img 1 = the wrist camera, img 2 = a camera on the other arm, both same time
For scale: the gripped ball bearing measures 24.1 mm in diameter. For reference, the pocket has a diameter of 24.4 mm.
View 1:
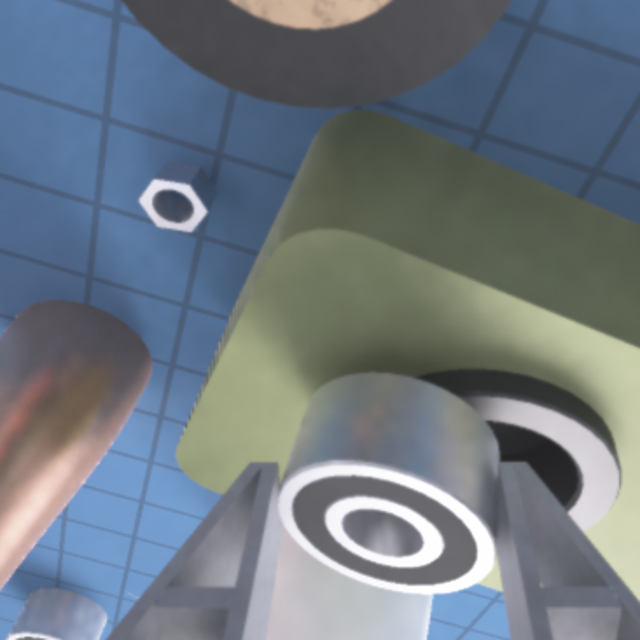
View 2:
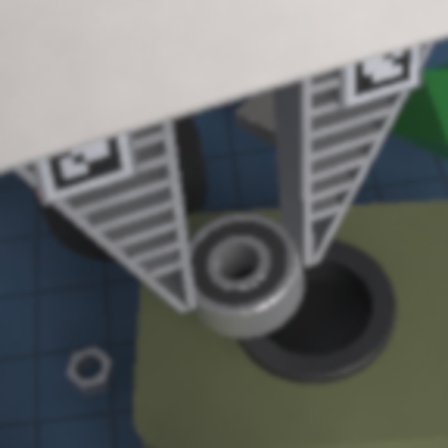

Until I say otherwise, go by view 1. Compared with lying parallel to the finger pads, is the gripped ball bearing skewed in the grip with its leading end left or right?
right

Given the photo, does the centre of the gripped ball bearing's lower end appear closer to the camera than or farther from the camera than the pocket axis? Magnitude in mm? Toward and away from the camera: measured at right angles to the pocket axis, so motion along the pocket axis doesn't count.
9.8 mm closer

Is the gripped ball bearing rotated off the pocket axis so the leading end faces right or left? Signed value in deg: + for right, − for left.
6

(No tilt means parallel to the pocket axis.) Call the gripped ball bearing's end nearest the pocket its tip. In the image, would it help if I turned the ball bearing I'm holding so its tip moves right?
No

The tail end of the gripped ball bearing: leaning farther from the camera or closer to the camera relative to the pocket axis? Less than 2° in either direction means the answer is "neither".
neither
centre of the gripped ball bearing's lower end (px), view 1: (399, 439)
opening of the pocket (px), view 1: (482, 480)
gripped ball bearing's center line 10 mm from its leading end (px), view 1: (382, 532)
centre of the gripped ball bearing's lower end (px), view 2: (247, 286)
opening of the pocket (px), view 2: (313, 303)
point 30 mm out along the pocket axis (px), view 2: (309, 217)
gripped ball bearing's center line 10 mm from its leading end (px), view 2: (238, 262)
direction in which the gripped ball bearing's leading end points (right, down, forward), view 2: [0.12, 0.58, 0.80]
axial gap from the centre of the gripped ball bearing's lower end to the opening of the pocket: 1.4 mm
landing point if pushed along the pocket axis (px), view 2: (247, 290)
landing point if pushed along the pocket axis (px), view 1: (400, 428)
